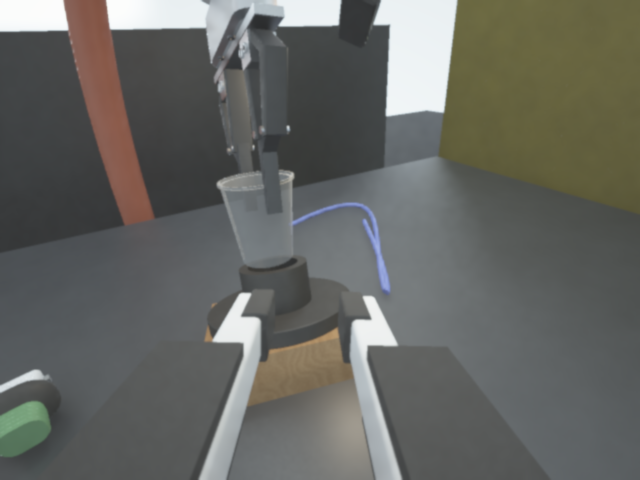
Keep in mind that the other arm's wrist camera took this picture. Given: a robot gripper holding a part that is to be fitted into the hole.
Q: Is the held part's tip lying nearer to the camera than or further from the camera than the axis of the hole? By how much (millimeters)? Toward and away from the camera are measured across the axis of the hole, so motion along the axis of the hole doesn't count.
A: Hard to tell from this view: probably between 16 mm nearer and 1 mm nearer. A closer look or another angle would help.
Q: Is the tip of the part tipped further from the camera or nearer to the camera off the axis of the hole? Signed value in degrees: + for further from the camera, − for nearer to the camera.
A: 11
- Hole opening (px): (272, 264)
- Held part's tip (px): (268, 256)
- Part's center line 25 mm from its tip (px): (263, 226)
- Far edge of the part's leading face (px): (267, 247)
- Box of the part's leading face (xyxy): [243, 246, 292, 267]
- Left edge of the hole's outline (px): (247, 268)
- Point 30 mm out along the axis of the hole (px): (266, 227)
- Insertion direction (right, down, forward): [0.13, 0.97, 0.20]
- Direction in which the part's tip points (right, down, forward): [0.09, 0.92, 0.38]
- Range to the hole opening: 27.3 cm
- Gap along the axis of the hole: 8 mm
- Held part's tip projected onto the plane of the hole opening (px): (270, 266)
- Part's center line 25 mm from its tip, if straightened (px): (263, 225)
